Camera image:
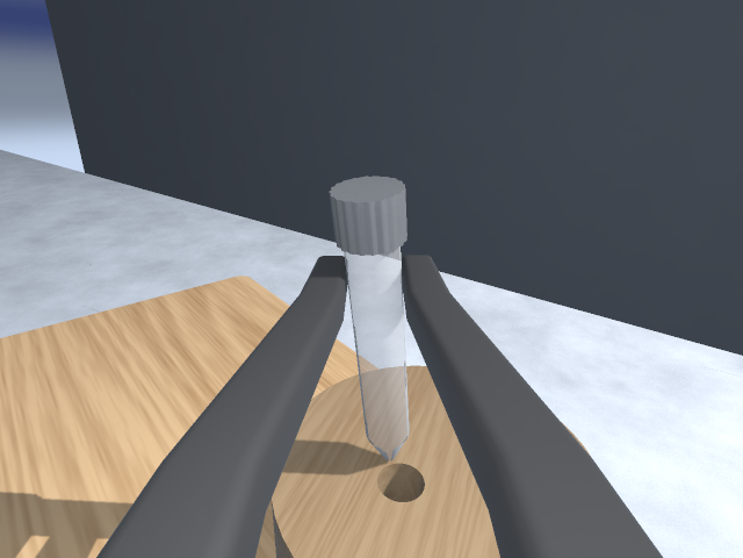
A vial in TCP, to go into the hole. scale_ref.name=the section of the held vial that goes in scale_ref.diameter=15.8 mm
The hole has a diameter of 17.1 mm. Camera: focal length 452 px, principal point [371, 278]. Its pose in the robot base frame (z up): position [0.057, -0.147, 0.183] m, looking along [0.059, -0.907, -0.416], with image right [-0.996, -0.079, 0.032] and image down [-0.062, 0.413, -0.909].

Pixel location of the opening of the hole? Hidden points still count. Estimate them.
[400, 481]
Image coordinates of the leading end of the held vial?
[389, 456]
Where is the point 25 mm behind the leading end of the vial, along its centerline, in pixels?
[385, 409]
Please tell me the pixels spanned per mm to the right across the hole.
2.8
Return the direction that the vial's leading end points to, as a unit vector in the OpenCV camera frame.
[0.08, 0.86, 0.51]
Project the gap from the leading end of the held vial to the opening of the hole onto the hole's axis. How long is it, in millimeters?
2.1 mm
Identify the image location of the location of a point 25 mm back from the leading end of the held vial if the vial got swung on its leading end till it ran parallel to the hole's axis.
[393, 403]
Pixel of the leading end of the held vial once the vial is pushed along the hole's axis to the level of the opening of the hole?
[389, 460]
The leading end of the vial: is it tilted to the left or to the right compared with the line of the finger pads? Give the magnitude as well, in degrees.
4° right
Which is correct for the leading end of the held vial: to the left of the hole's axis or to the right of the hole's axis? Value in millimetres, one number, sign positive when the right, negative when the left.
-4.8
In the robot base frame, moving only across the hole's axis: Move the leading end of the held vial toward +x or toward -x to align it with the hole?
-x
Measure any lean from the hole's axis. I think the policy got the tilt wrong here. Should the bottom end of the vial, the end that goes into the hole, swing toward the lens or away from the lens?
toward
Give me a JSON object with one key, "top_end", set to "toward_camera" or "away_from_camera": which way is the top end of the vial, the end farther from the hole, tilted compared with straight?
{"top_end": "toward_camera"}
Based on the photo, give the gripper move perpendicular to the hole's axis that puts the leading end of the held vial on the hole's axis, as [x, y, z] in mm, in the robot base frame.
[-4.6, 9.4, 0.0]
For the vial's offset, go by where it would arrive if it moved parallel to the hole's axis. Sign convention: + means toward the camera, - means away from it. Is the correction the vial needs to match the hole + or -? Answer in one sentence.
The correction is +.
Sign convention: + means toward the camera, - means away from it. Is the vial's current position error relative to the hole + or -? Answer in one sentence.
The error is -.
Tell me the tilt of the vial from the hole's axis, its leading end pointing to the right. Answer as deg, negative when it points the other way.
5
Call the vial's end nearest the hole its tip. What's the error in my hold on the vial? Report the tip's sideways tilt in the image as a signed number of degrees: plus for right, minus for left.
5°
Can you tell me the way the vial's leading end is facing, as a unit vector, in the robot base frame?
[-0.10, -0.12, -0.99]
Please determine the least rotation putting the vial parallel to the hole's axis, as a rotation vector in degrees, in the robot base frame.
[7, -6, 0]
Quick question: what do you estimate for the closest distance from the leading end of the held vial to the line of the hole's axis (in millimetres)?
10.5
